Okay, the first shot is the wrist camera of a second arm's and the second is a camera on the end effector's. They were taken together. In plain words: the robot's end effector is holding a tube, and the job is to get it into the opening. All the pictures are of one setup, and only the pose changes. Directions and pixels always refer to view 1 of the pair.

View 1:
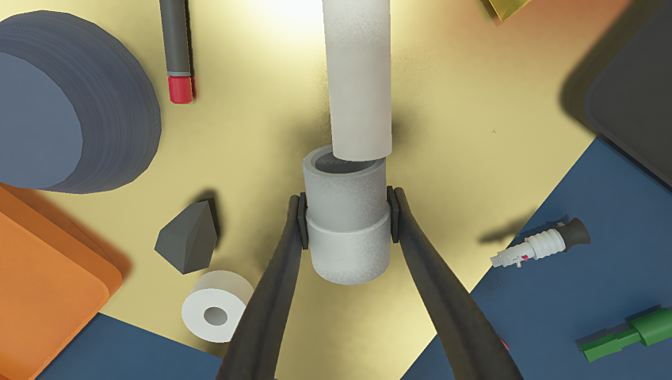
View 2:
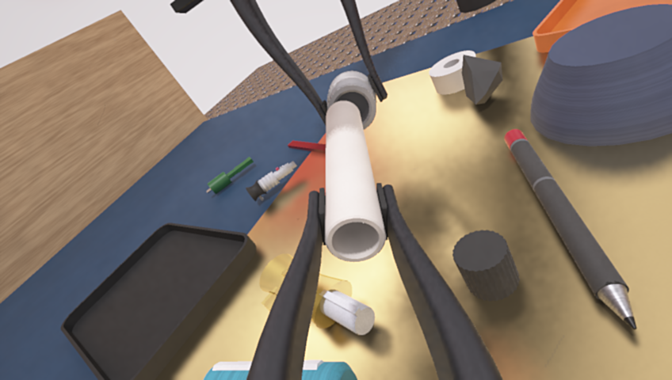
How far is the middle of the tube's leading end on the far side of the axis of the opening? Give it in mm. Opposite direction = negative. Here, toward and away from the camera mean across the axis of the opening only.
+1.4
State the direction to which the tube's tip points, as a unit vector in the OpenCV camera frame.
[0.07, 0.92, 0.39]

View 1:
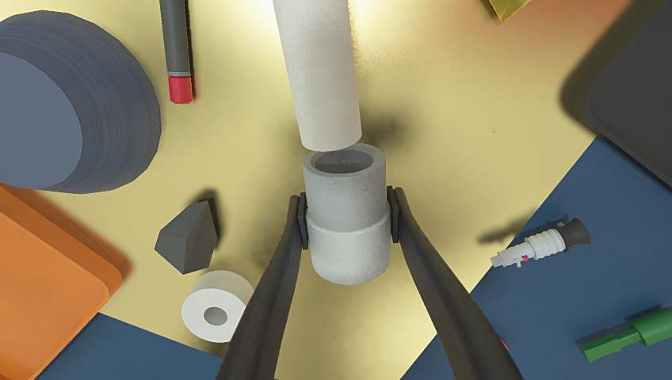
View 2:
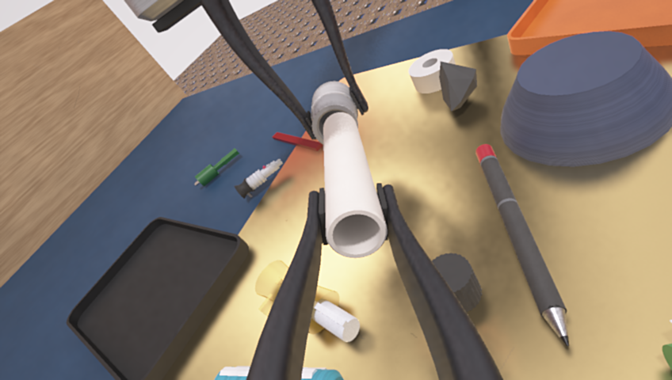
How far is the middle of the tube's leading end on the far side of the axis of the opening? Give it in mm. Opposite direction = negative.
-0.4
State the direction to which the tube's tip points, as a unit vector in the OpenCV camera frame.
[0.14, 0.82, 0.55]
